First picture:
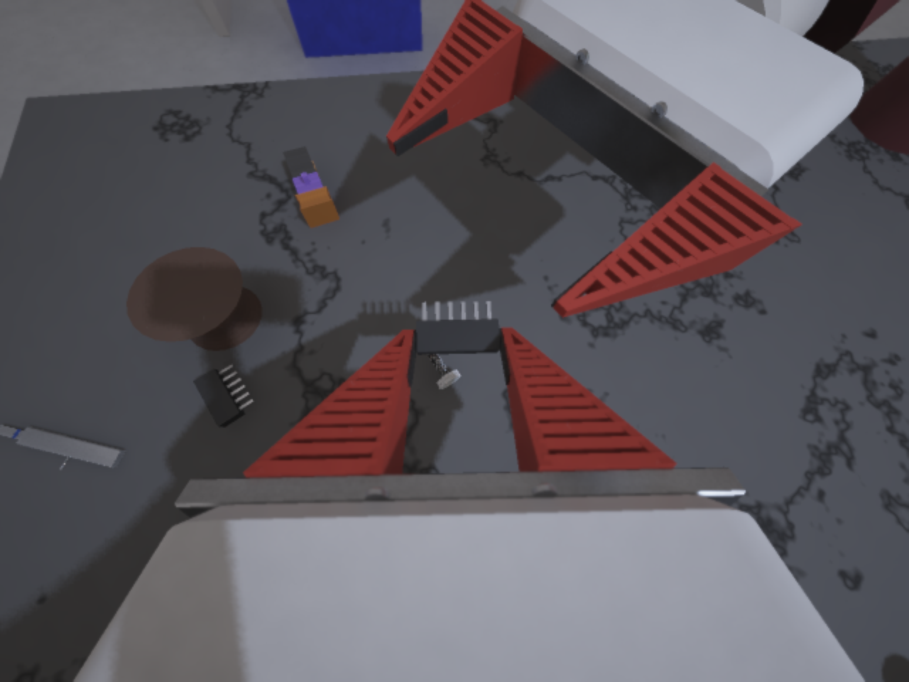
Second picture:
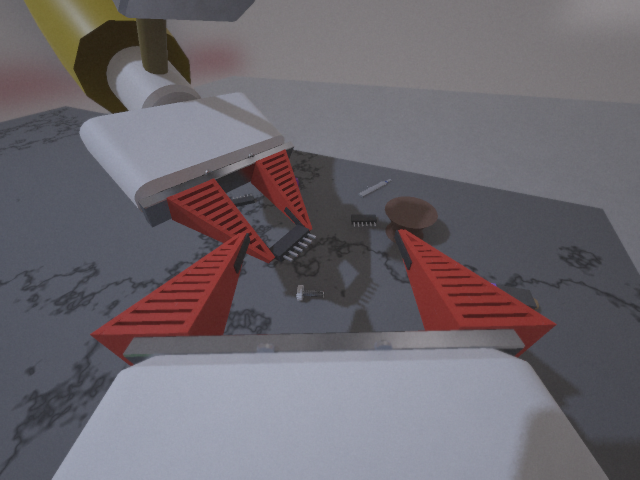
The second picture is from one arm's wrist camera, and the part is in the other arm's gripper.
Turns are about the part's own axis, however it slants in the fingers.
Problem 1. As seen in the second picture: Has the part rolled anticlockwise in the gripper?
yes
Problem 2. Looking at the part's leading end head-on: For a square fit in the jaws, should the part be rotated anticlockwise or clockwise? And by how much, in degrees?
4.2° clockwise
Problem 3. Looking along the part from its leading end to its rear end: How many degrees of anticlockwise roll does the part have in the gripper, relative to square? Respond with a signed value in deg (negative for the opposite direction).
4.2
